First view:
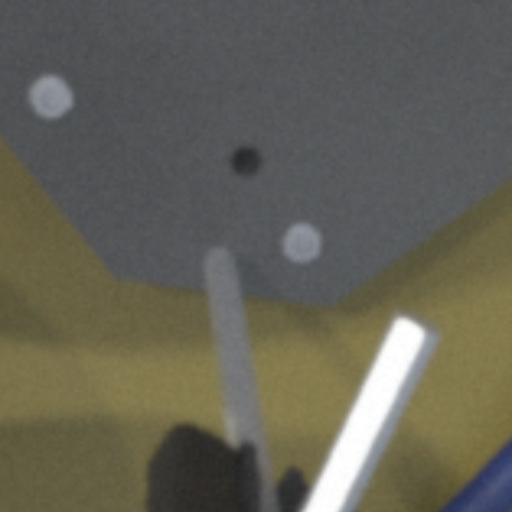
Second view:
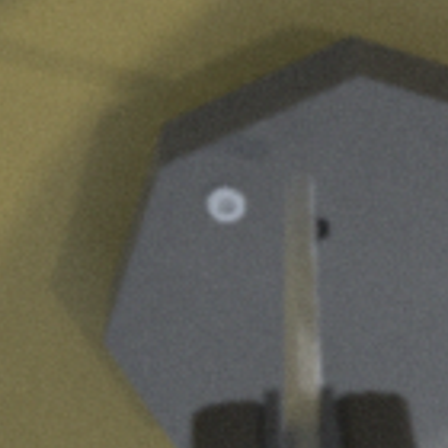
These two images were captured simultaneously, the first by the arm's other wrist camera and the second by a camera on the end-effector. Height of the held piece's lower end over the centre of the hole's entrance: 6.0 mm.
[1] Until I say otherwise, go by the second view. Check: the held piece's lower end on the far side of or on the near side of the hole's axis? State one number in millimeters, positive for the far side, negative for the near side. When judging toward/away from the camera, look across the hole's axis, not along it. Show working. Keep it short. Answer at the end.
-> The second view: tip at [298, 182], hole at [315, 229]
The first view: tip at [218, 259], hole at [246, 161]
Let g be the gap along the axis, d the offset away from the second view's camera, and s the offset to the right in the second view
s ≈ -1.4 mm
In the second view it looks -4.9 mm out along the axis: 0.5 g + 0.87 d + 0.01 s = -4.9
In the first view it looks 8.0 mm out along the axis: 0.24 g - 0.6 d - 0.76 s = 8.0
Solving: g = 6.1 mm, d = -9.1 mm
=> -9.1
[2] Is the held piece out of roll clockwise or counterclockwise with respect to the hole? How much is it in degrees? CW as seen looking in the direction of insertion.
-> counterclockwise, 10°
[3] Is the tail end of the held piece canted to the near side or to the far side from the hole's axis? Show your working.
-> Tip at [298, 182]
30 mm back along its center line: [301, 320]
If it were straight, that would be at [312, 345]
The difference has a component of 24.5 px to the near side
At about 9.46 px/mm, that's 24.5 / 9.46 = 2.6 mm
Its tail end leans asin(2.6 / 30) = 5° that way, so its tip points to the far side
=> near side
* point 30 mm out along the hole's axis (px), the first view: [278, 240]
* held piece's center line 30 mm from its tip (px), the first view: [238, 386]
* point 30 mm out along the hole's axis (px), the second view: [331, 388]
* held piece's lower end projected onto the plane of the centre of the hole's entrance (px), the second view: [296, 155]
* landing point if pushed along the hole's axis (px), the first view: [214, 243]
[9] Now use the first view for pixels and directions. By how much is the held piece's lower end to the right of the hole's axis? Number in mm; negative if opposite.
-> -5.9
